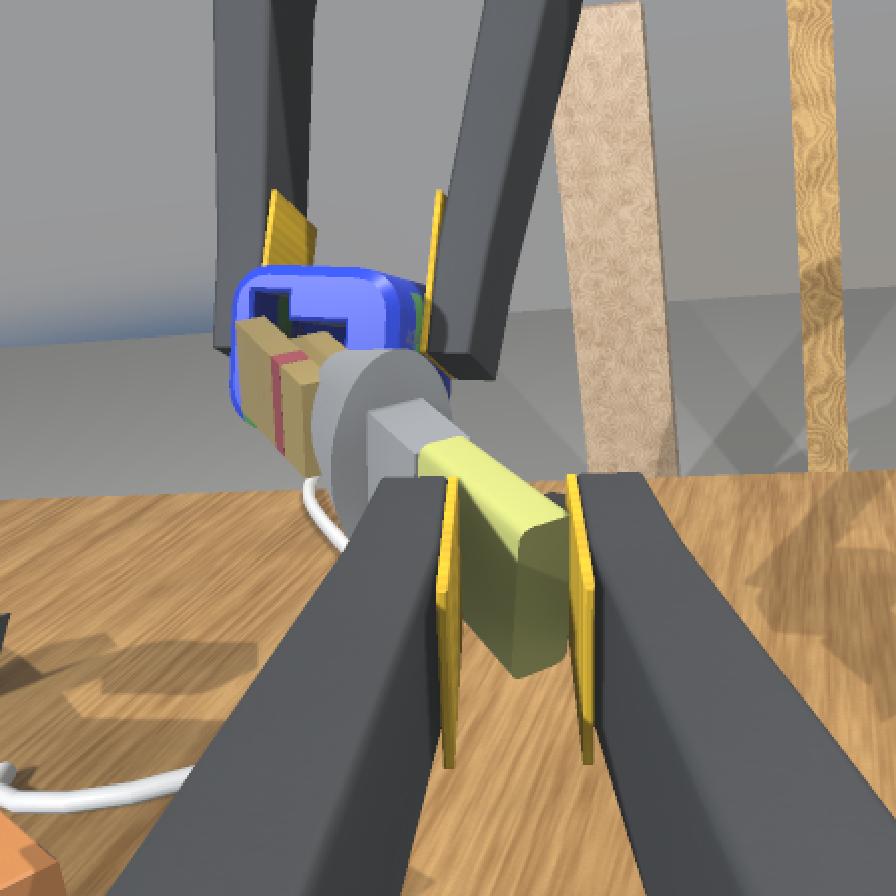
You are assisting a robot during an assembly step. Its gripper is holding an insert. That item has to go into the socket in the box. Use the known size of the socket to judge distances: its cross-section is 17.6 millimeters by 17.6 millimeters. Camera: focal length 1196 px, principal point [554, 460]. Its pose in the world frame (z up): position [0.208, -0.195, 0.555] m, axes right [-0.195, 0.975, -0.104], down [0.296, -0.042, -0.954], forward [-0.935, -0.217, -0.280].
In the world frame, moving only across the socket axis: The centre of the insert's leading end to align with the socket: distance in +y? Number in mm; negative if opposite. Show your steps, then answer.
Move down in the image ≈ -2.5 mm, along [0.24, -0.15, -0.96]
Move away from the camera ≈ 4.6 mm, along [-0.04, -0.99, 0.14]
y: -2.5 × -0.15 + 4.6 × -0.99 = -4.2 mm
Final answer: -4.2
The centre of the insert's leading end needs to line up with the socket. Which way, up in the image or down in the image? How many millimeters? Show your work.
Leading end at [282, 355], socket at [296, 342]
Gap along the axis ≈ 15.3 mm
Pushed straight in, it lands at [319, 358]
Its miss has a component of 13.8 px down in the image
Scale that way ≈ 5.64 px/mm
Offset = 13.8 / 5.64 = 2.4 mm
Final answer: up, 2.4 mm
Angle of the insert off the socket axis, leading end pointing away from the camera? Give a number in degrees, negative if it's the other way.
52
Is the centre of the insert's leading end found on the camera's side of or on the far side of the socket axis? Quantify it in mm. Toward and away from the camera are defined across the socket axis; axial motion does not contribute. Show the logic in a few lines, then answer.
Leading end at [282, 355], socket at [296, 342]
Gap along the axis ≈ 15.3 mm
Pushed straight in, it lands at [319, 358]
Its miss has a component of 24.1 px towards the camera
Scale that way ≈ 5.25 px/mm
Offset = 24.1 / 5.25 = 4.6 mm
Final answer: camera's side, 4.6 mm
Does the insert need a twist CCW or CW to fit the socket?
It needs a 5° twist CW.
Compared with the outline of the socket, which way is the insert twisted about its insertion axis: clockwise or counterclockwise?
It's twisted counterclockwise.
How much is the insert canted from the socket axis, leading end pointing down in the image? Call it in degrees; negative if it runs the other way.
-20
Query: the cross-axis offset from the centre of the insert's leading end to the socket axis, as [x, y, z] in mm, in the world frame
[-0.8, -4.2, 3.0]
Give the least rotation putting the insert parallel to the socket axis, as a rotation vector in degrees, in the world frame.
[11, -30, -44]
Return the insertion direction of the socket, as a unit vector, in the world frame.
[-0.97, 0.00, -0.25]
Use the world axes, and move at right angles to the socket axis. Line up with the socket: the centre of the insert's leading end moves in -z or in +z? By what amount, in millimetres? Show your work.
Move down in the image ≈ -2.5 mm, along [0.24, -0.15, -0.96]
Move away from the camera ≈ 4.6 mm, along [-0.04, -0.99, 0.14]
z: -2.5 × -0.96 + 4.6 × 0.14 = 3.0 mm
Final answer: +z, 3.0 mm
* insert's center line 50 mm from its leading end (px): [432, 495]
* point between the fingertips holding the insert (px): [513, 551]
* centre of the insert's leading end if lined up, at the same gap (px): [257, 338]
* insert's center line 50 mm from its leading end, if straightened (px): [106, 342]
